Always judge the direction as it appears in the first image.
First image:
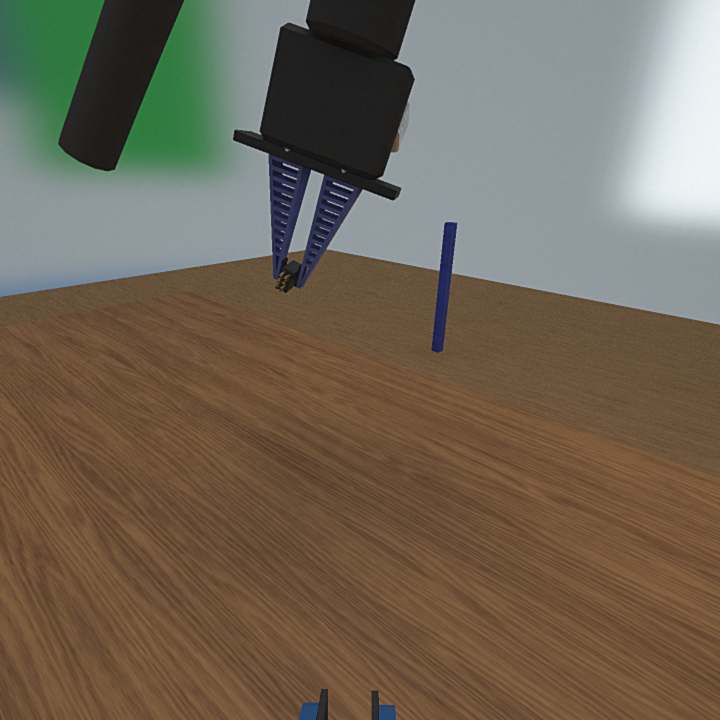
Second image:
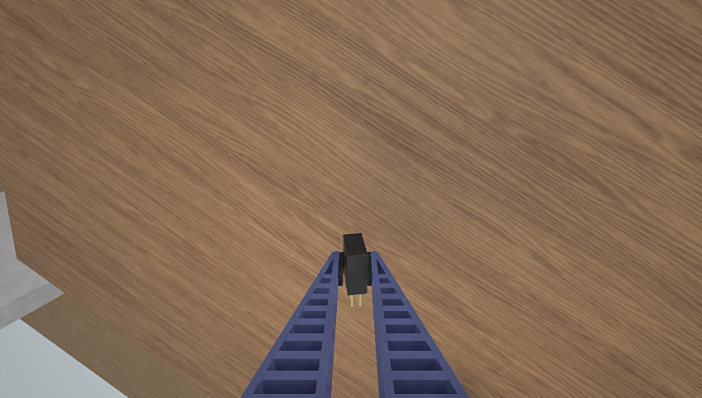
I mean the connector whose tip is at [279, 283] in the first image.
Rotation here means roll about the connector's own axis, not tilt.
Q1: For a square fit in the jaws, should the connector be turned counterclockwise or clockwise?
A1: counterclockwise
